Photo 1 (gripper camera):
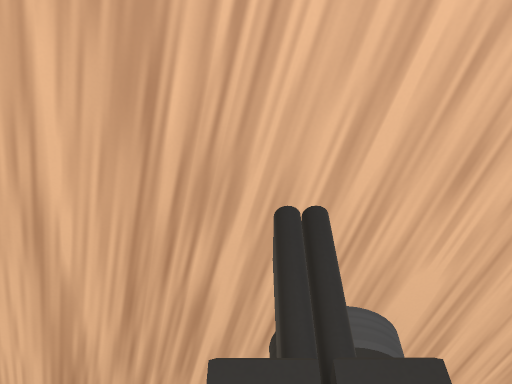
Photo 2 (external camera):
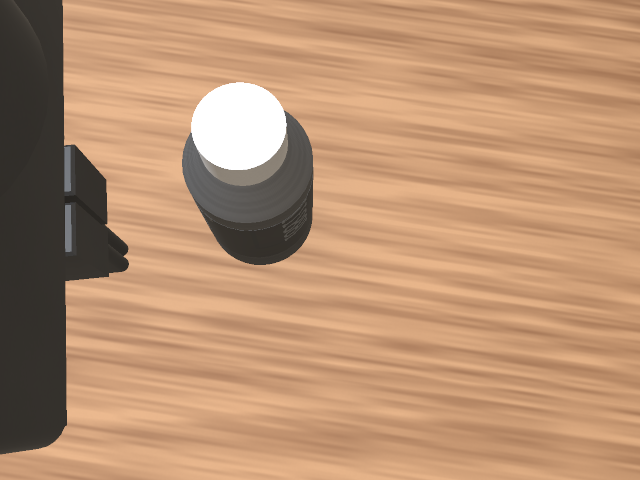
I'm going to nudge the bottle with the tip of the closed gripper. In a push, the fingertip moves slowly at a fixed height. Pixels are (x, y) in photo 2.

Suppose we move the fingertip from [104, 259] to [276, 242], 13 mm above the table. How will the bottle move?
It slides along, and stays upright.
